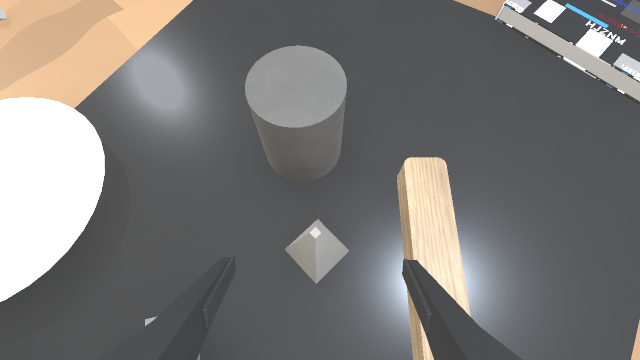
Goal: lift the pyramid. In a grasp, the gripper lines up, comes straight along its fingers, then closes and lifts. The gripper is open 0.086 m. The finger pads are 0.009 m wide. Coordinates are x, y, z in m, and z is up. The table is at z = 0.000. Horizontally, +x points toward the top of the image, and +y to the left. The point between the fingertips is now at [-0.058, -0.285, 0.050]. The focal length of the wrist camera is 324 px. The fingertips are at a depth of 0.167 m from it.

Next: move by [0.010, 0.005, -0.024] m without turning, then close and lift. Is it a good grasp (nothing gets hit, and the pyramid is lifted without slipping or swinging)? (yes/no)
no

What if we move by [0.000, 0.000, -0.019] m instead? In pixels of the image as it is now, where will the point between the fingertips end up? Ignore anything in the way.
[319, 270]

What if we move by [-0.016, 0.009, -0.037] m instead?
[304, 301]
